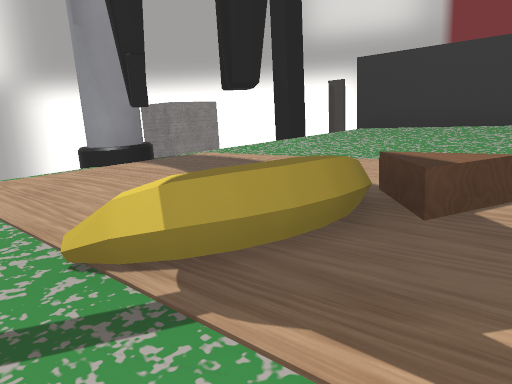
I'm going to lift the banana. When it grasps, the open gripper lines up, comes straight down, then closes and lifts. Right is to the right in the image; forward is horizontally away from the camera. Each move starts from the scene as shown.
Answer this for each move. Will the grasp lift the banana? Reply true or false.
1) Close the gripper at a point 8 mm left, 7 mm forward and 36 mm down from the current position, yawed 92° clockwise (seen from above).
false
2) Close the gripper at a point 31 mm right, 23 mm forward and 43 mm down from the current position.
true
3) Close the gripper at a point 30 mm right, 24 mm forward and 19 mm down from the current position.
false
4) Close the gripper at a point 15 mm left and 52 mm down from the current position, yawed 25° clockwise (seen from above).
true
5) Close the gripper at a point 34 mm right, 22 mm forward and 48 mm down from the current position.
true
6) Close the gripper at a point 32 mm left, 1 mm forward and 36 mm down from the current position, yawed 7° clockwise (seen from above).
false
